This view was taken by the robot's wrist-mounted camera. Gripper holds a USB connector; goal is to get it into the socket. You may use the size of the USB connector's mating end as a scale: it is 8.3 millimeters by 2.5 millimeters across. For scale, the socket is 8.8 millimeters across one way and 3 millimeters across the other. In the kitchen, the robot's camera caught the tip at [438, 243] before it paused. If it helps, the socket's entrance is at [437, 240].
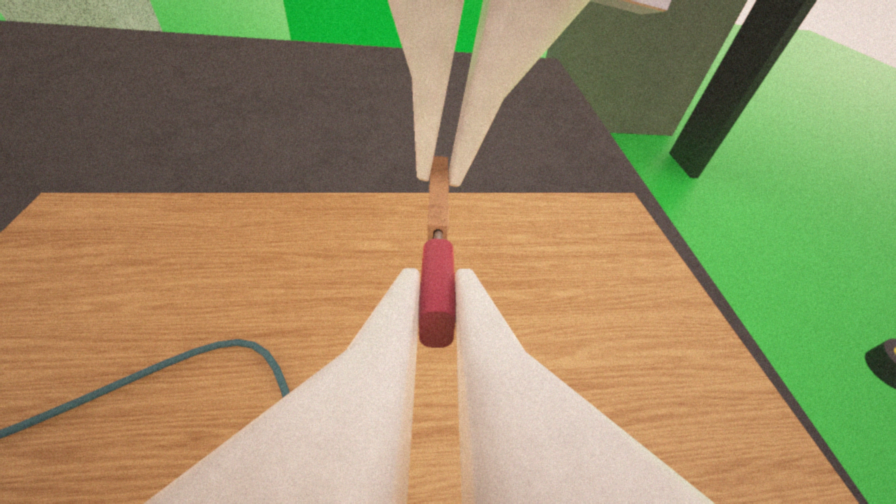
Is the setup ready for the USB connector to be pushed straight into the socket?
No. Tilt the USB connector's tail end 12° away from the viewer, pivoting on its tip. Then push it straight in.

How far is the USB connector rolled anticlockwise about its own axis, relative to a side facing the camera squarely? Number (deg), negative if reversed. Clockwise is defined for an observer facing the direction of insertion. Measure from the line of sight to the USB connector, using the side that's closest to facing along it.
-2

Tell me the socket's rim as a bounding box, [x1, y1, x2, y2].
[432, 229, 443, 250]

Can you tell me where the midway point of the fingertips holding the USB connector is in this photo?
[437, 286]

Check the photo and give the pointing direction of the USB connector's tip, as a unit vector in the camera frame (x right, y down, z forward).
[-0.01, -0.52, 0.85]

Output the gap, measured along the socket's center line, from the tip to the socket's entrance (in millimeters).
1.4

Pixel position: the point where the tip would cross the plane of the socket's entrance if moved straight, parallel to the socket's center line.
[438, 239]

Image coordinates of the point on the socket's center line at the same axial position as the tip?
[437, 243]

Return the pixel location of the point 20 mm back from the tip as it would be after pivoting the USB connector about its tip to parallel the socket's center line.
[437, 294]
